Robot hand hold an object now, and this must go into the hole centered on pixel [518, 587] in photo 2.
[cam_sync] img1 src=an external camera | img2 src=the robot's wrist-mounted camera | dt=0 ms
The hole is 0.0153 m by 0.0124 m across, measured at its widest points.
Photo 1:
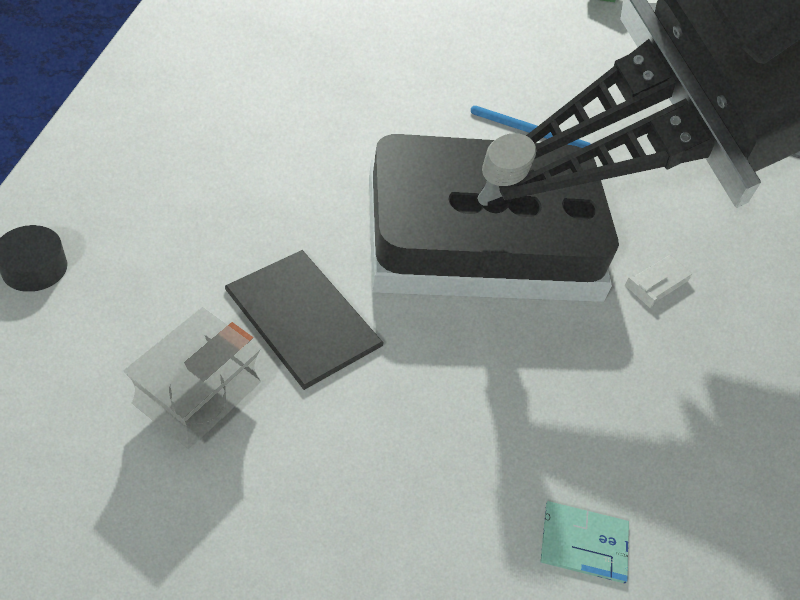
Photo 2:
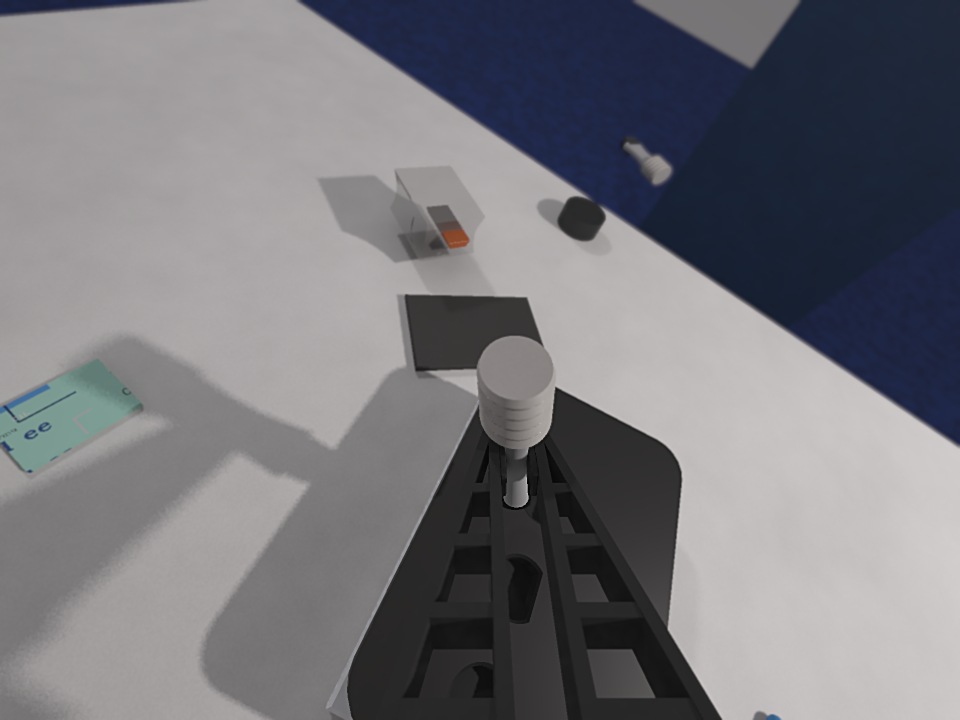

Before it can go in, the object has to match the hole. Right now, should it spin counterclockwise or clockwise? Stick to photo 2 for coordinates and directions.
clockwise
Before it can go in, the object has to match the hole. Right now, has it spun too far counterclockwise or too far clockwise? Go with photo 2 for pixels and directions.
counterclockwise
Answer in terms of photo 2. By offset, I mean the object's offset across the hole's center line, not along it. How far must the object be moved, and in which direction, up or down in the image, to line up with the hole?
22 mm down
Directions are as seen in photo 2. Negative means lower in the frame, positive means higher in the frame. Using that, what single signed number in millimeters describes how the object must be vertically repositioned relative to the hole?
-22 mm
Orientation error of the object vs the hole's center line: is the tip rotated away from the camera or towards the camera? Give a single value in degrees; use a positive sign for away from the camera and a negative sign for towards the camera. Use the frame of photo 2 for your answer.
9.0
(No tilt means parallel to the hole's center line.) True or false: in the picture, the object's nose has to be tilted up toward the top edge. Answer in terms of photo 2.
True
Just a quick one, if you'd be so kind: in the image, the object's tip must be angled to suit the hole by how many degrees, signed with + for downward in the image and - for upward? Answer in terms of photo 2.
-20.6°
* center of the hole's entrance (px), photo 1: (523, 204)
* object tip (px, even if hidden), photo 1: (495, 199)
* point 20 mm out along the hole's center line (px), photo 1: (534, 171)
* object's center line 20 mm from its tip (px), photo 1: (501, 179)
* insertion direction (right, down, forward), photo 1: [-0.12, 0.63, 0.77]
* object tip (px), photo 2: (514, 487)
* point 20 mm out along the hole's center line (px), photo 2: (547, 578)
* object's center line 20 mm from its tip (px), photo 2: (514, 442)
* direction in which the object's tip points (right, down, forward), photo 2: [0.05, 0.74, 0.67]
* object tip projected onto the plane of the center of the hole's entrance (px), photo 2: (497, 502)
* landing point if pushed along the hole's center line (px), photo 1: (488, 223)
